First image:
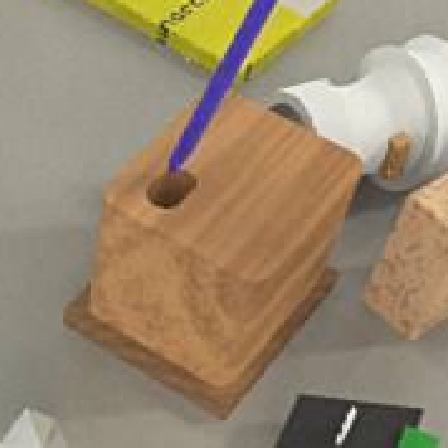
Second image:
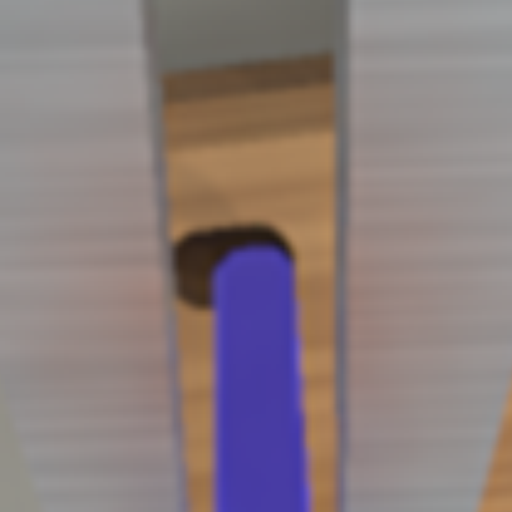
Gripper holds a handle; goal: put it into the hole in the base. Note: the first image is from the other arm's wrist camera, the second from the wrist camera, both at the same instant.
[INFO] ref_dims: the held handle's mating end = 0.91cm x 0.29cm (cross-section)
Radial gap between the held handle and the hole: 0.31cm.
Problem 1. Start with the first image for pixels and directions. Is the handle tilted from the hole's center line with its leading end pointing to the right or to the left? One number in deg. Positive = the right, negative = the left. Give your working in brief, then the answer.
Leading end at [175, 166]
30 mm back along its center line: [224, 75]
If it were straight, that would be at [197, 58]
The difference has a component of 29.7 px to the right
At about 4.56 px/mm, that's 29.7 / 4.56 = 6.5 mm
Its rear end leans asin(6.5 / 30) = 13° that way, so its leading end points to the left
Answer: -13

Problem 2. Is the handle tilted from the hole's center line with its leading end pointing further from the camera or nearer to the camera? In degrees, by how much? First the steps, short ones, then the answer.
If it were straight, the handle would be seen about 50° from end-on
It's seen about 45° from end-on
Its rear end leans 50 - 45 = 5° nearer to the camera, so its leading end points further from the camera
Answer: 5° further

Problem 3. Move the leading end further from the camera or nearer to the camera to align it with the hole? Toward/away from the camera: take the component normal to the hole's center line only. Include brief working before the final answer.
The first image: leading end at [175, 166], hole at [171, 188]
The second image: leading end at [254, 256], hole at [230, 266]
Let g be the gap along the axis, d the offset away from the first image's camera, and s the offset to the right in the first image
s ≈ -0.2 mm
In the first image it looks 5.2 mm out along the axis: 0.75 g + 0.66 d = 5.2
In the second image it looks -1.5 mm out along the axis: 0.21 g - 0.6 d + 0.77 s = -1.5
Solving: g = 3.8 mm, d = 3.6 mm
Answer: nearer
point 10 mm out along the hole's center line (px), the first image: [178, 155]
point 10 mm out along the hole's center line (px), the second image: [228, 286]
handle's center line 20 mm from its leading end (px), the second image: [257, 341]
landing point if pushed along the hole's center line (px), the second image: [254, 249]
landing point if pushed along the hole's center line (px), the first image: [172, 178]

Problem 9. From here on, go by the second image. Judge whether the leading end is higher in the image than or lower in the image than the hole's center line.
higher

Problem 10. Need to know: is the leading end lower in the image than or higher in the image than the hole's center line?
higher

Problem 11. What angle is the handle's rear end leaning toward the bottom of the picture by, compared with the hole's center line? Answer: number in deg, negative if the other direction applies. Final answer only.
14

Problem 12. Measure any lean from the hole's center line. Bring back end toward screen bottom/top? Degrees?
Toward screen top, 14°
